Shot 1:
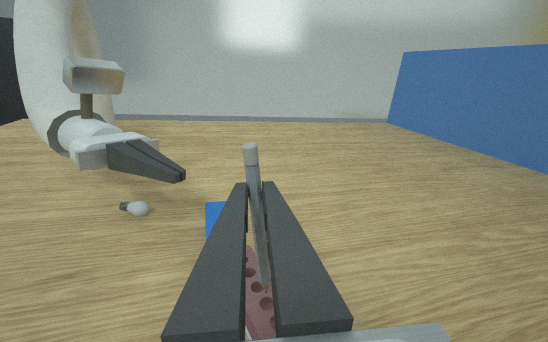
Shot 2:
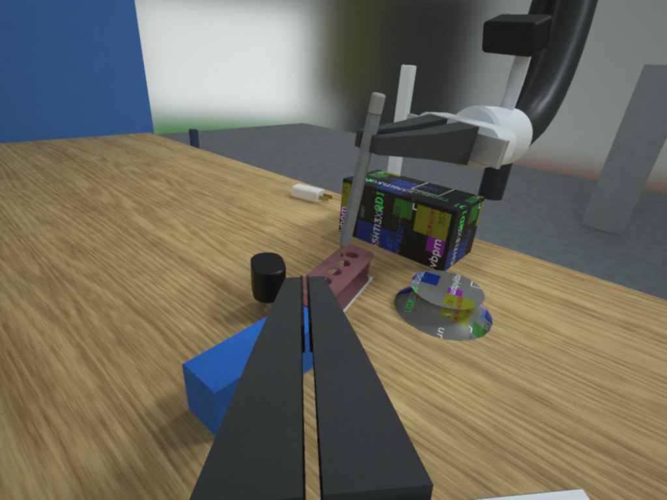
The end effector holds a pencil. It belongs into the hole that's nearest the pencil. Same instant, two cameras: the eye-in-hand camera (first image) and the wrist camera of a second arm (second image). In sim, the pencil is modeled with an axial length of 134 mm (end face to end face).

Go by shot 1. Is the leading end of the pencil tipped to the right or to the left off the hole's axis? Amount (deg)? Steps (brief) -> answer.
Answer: Leading end at (266, 292)
50 mm back along its center line: (261, 248)
If it were straight, that would be at (265, 247)
The difference has a component of 4.2 px to the left
At about 1.3 px/mm, that's 4.2 / 1.3 = 3.2 mm
Its back end leans asin(3.2 / 50) = 4° that way, so its leading end points to the right
Final answer: 4° right

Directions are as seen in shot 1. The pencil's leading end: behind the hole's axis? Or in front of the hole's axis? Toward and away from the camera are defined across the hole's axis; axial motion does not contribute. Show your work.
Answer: Shot 1: leading end at (266, 292), hole at (266, 302)
Shot 2: leading end at (341, 256), hole at (343, 262)
Let g be the gap along the axis, d the offset away from shot 1's camera, and s the offset to the right in shot 1
s ≈ -0.3 mm
In shot 1 it looks 7.3 mm out along the axis: 0.59 g + 0.81 d = 7.3
In shot 2 it looks 4.5 mm out along the axis: 0.87 g - 0.34 d + 0.37 s = 4.5
Solving: g = 6.9 mm, d = 4.0 mm
Final answer: behind
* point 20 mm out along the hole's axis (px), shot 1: (266, 286)
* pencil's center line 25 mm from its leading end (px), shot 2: (347, 232)
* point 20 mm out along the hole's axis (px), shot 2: (347, 242)
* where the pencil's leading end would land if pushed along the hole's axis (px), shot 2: (340, 263)
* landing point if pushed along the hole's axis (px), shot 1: (266, 298)

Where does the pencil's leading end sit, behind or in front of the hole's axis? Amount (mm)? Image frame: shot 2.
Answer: 2.9 mm in front

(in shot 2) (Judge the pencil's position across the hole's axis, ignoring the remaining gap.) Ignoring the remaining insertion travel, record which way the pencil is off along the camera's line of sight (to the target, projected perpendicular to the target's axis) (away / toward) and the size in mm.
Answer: Toward, 2.9 mm
